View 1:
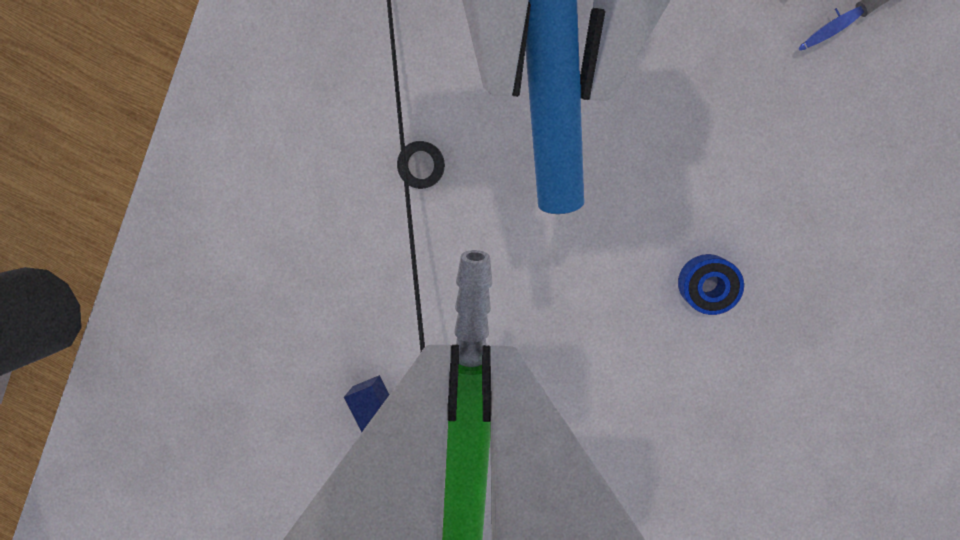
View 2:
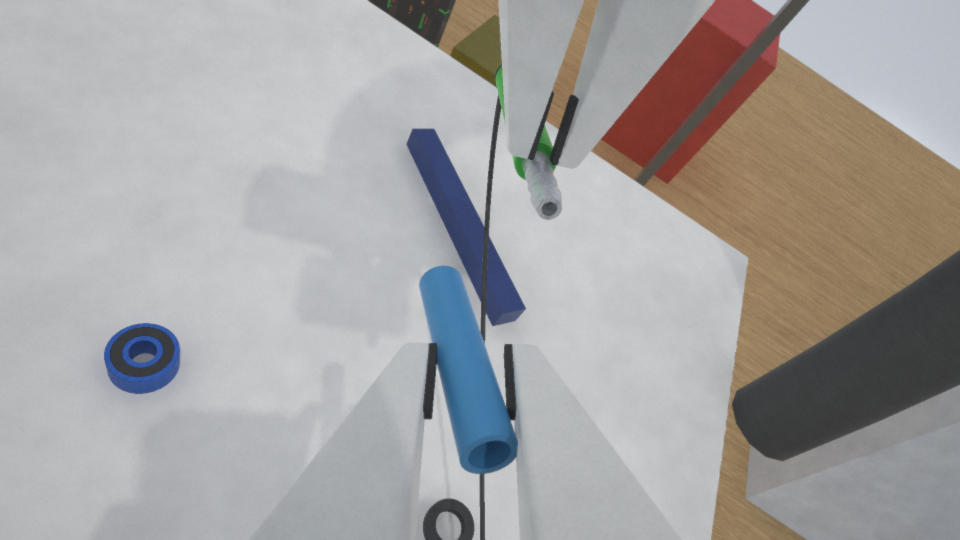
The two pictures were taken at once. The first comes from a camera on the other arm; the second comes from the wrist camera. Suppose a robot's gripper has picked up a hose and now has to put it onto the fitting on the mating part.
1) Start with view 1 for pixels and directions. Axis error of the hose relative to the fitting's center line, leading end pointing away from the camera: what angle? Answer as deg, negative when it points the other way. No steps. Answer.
3.3
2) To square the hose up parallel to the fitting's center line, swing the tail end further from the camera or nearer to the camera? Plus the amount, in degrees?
3.3° further
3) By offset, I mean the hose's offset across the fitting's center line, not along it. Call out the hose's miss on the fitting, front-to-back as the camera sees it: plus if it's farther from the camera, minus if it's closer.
+29.4 mm
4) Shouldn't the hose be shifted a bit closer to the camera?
Yes
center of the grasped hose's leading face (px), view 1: [561, 204]
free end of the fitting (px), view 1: [475, 256]
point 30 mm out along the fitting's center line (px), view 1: [482, 113]
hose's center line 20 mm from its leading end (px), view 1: [556, 127]
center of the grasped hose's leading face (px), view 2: [440, 282]
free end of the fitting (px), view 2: [549, 209]
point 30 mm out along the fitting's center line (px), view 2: [570, 281]
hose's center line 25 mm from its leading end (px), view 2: [459, 347]
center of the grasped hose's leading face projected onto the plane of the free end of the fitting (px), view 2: [440, 278]
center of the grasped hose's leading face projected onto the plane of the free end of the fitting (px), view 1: [560, 212]
